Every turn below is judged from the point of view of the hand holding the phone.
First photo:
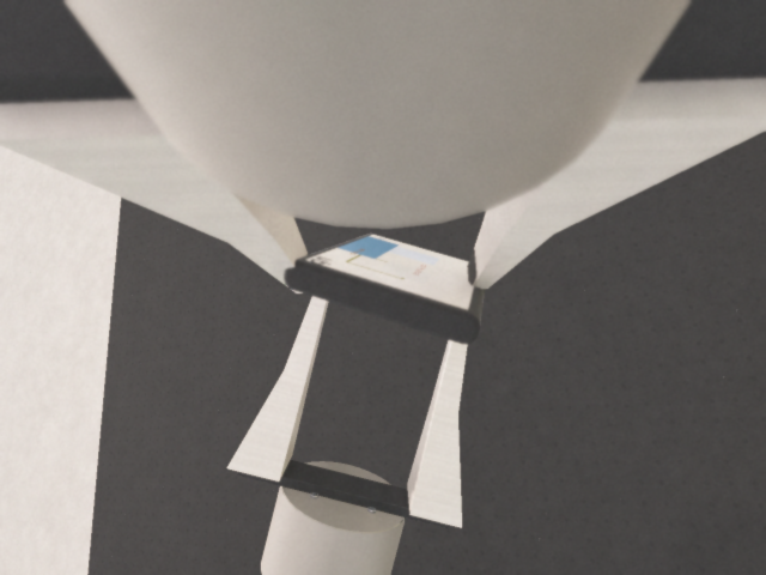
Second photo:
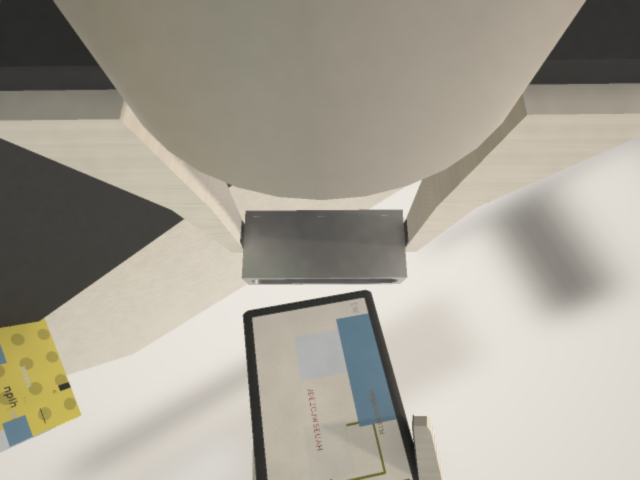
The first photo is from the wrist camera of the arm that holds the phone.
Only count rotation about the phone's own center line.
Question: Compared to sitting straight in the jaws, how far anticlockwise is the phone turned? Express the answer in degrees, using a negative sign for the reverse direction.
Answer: -16
